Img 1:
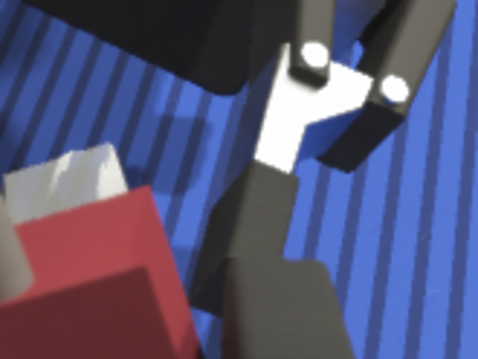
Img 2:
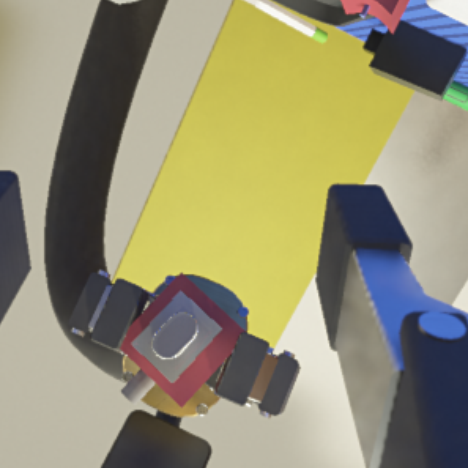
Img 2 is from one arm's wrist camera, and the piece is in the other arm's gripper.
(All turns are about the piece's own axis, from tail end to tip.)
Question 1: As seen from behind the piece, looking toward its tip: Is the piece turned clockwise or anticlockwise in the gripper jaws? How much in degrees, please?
anticlockwise, 20 degrees
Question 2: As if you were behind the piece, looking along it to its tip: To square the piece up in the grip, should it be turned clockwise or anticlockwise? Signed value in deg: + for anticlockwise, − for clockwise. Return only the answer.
-20
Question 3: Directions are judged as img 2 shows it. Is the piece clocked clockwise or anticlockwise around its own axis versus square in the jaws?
clockwise
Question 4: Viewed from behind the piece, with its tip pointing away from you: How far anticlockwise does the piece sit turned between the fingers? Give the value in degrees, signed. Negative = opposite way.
20
